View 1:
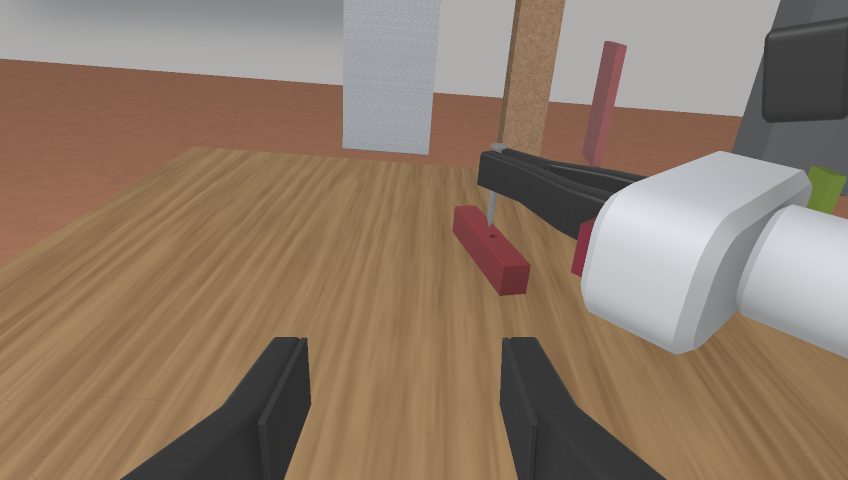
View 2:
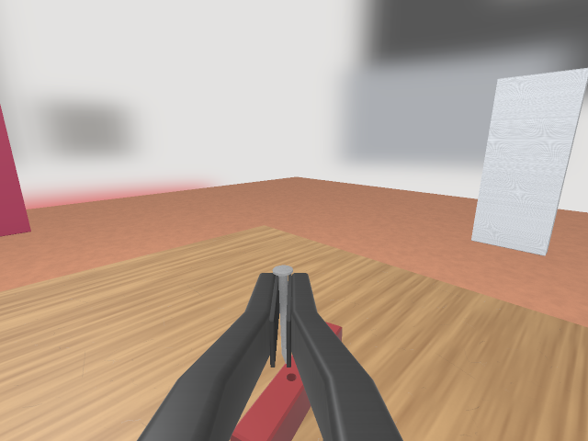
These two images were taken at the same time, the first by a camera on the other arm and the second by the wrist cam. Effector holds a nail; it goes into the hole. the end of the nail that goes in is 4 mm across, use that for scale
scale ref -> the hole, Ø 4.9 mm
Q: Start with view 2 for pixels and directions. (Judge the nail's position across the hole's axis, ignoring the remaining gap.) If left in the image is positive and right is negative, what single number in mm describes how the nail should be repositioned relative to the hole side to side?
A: -2 mm
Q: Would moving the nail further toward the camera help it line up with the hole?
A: Yes
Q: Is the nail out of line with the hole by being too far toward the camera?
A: No
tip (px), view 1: (489, 226)
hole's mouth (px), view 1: (493, 236)
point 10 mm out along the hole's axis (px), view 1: (495, 220)
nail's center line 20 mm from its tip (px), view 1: (493, 195)
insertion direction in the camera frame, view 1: [-0.07, 0.90, 0.42]
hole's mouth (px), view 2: (291, 377)
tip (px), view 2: (286, 363)
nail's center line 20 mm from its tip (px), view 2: (284, 327)
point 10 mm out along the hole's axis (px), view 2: (291, 359)
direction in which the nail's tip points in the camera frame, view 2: [0.02, 0.97, 0.26]
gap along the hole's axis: 6 mm
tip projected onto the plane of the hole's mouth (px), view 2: (286, 373)
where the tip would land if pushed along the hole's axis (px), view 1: (488, 236)
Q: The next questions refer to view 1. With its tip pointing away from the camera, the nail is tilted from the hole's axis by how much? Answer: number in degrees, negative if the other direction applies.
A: 1
